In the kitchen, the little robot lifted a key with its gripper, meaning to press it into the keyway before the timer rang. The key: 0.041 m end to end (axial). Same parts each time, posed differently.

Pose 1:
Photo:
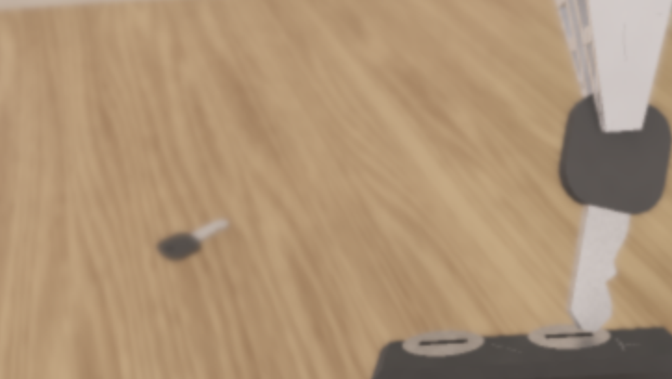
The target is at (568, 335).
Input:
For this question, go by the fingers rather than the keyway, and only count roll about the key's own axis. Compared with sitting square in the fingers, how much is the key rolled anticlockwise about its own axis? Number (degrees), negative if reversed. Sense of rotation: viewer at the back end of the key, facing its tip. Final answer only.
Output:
16
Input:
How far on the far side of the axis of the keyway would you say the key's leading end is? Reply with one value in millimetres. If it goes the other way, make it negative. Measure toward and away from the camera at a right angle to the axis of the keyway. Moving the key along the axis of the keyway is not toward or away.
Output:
-1
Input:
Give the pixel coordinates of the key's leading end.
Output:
(586, 330)

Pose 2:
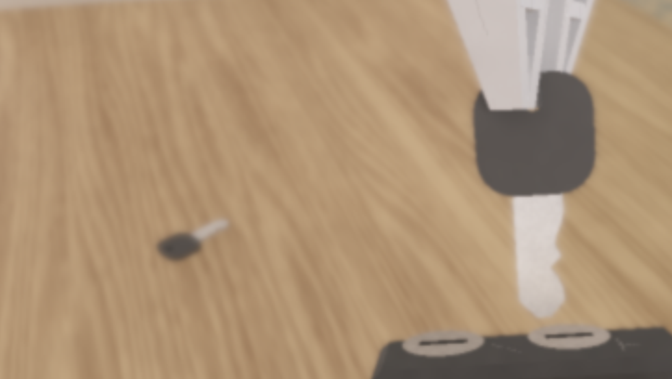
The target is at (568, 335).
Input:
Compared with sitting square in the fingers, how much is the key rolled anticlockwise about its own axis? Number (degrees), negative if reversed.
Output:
24
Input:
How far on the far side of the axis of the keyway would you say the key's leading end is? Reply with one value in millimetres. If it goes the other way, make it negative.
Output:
0
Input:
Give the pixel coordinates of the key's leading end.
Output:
(544, 315)

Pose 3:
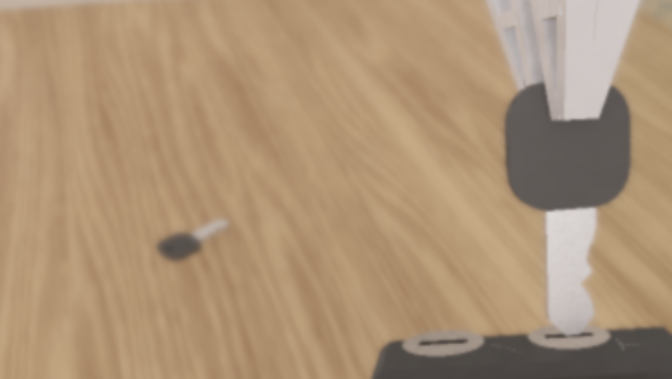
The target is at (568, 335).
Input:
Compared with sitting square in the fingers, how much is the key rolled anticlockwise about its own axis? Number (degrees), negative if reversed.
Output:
-10
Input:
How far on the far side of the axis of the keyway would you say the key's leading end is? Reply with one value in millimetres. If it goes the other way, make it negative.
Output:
-5
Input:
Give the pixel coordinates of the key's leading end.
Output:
(571, 332)

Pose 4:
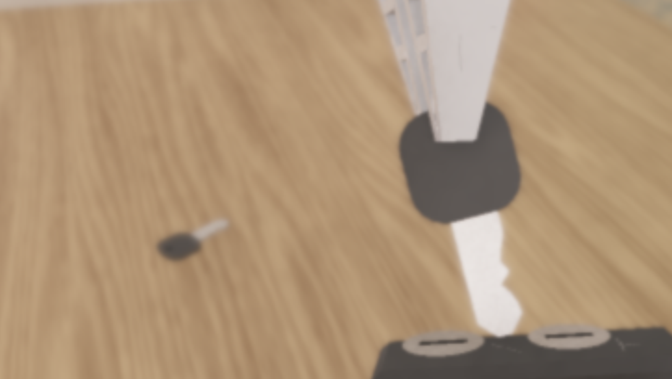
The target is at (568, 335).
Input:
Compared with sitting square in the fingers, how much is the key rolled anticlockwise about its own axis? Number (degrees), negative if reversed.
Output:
-18
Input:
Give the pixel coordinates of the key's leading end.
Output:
(505, 334)

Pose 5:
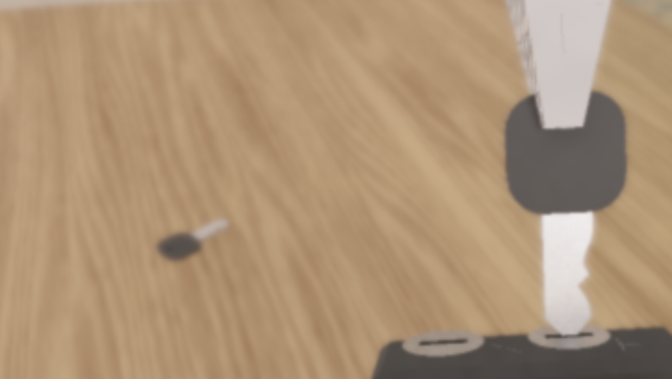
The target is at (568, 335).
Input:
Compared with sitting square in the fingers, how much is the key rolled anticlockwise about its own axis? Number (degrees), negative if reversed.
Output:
0
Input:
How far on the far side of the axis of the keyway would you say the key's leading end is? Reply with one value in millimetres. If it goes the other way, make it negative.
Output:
0
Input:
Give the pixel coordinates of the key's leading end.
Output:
(568, 332)

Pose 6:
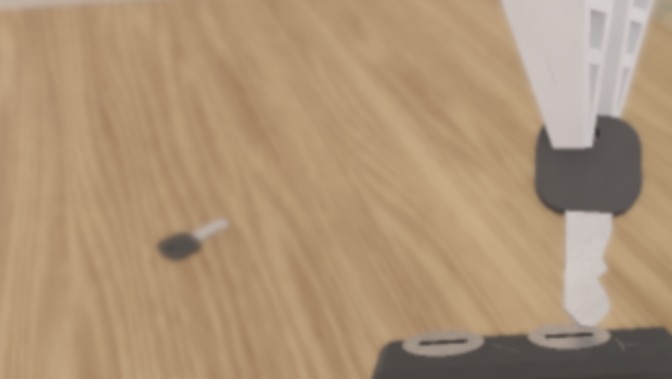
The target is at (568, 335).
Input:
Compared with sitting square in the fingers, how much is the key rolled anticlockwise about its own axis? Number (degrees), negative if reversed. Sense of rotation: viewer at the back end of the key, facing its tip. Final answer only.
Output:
34
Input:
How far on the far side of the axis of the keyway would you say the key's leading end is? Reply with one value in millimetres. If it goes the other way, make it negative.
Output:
1
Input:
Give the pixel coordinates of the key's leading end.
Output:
(587, 327)

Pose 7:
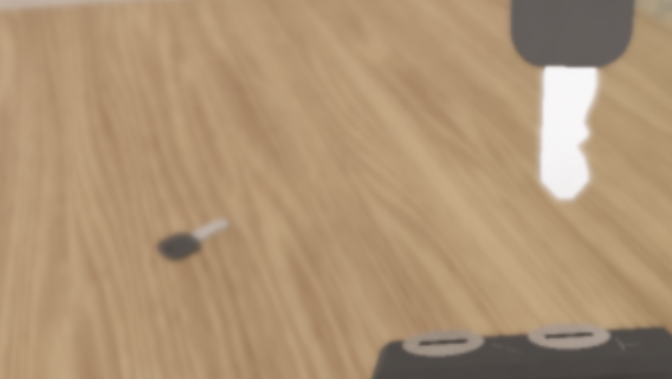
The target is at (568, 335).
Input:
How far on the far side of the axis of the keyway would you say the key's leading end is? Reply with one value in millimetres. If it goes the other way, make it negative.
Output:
2
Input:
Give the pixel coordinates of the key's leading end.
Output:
(563, 196)

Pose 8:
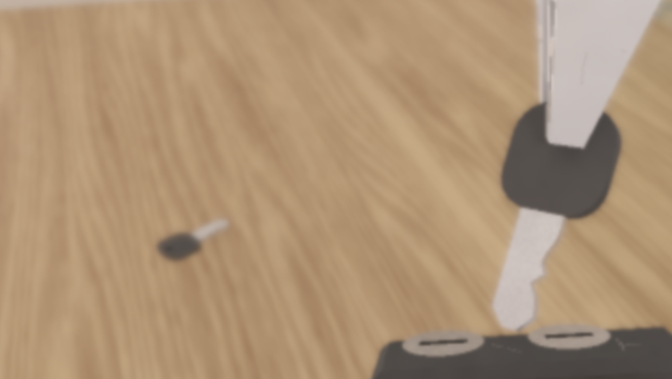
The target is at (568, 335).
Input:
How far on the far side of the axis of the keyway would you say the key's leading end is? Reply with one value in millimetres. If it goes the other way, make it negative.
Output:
-1
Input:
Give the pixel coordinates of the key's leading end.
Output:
(510, 329)
